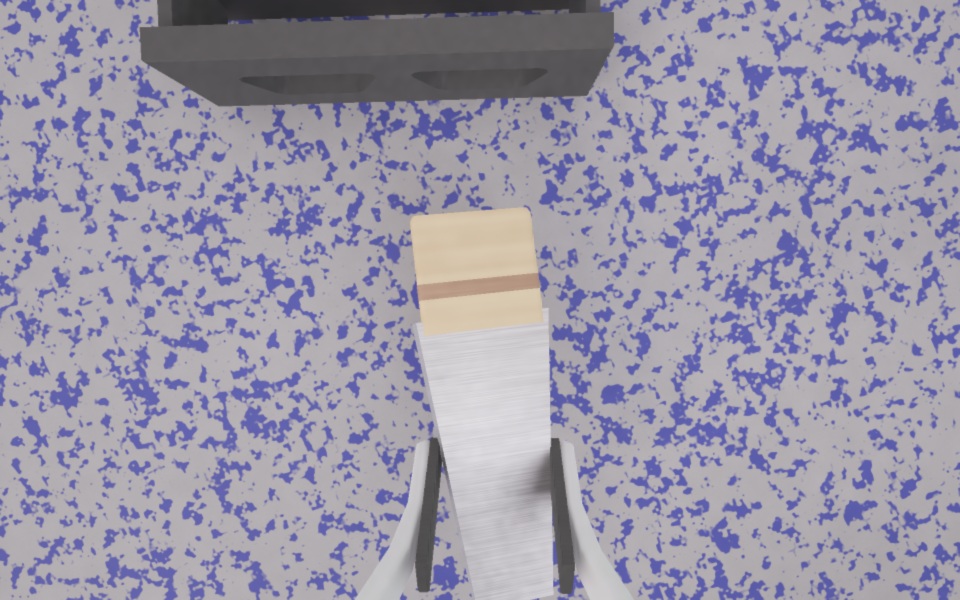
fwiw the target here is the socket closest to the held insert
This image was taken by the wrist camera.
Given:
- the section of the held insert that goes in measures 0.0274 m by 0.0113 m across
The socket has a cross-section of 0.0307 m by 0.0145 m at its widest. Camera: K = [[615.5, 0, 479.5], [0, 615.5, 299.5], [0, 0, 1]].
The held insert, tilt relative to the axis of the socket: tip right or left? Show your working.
Tip at (467, 216)
50 mm back along its center line: (493, 434)
If it were straight, that would be at (471, 431)
The difference has a component of 21.1 px right
At about 4.36 px/mm, that's 21.1 / 4.36 = 4.8 mm
Its tail end leans asin(4.8 / 50) = 6° that way, so its tip points left
Final answer: left
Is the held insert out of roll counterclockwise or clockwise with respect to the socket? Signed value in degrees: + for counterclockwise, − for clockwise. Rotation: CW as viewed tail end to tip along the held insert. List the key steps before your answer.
Across its tip, its midline runs from (411, 220) to (520, 212)
Matched to the socket, that would run from (412, 223) to (522, 209)
So it's rolled about 13° clockwise
Final answer: -13
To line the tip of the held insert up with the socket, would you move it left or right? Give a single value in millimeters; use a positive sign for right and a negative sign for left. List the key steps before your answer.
Tip at (467, 216), socket at (480, 80)
Gap along the axis ≈ 31.5 mm
Pushed straight in, it lands at (463, 76)
Its miss has a component of 16.1 px left
Scale that way ≈ 4.36 px/mm
Offset = 16.1 / 4.36 = 3.7 mm
Final answer: 3.7
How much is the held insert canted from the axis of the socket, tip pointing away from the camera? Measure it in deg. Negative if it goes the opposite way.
6
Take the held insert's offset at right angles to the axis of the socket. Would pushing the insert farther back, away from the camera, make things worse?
No
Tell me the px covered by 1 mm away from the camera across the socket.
1.3
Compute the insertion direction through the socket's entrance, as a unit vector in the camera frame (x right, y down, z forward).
[-0.02, -1.00, -0.05]
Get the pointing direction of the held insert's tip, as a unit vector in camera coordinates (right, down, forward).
[-0.12, -0.99, 0.05]
